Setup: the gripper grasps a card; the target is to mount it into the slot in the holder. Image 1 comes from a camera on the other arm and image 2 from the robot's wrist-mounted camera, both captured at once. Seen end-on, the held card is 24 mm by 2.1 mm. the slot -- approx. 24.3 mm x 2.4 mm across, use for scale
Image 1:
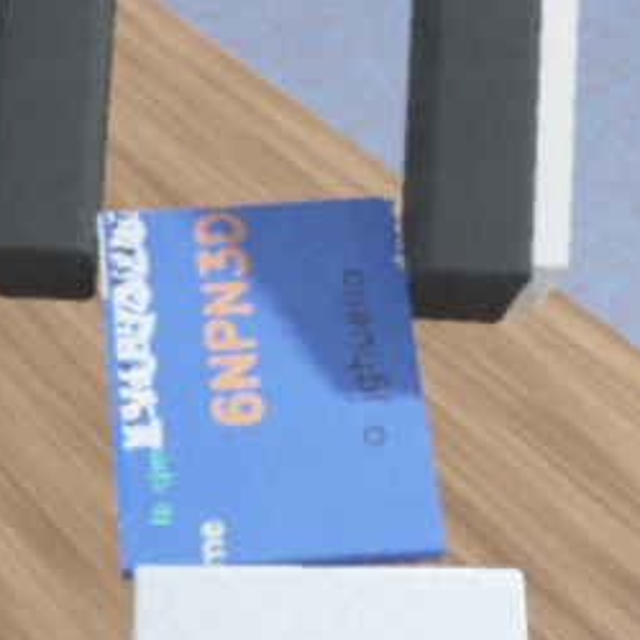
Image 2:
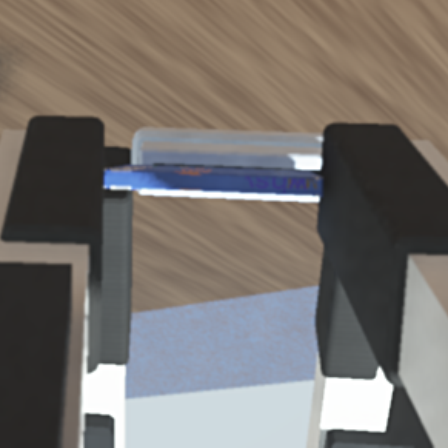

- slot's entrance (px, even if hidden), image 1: [323, 580]
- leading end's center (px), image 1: [283, 566]
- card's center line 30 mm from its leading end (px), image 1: [247, 231]
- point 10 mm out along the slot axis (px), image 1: [320, 457]
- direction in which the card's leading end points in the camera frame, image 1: [0.05, 0.91, -0.42]
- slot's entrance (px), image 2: [241, 175]
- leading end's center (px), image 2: [220, 175]
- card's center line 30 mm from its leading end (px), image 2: [211, 182]
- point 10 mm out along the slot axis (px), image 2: [246, 183]
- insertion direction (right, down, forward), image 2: [0.11, 0.00, 0.99]
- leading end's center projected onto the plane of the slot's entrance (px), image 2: [219, 174]
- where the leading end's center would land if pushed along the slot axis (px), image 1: [283, 580]

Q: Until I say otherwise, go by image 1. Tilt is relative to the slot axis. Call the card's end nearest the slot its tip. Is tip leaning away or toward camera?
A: toward

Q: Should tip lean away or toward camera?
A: away

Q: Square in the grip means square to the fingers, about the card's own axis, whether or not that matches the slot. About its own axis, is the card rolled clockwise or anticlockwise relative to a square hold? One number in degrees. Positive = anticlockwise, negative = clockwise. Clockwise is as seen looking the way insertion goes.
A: 0

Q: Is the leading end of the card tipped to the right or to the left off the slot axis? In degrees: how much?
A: right, 5 degrees
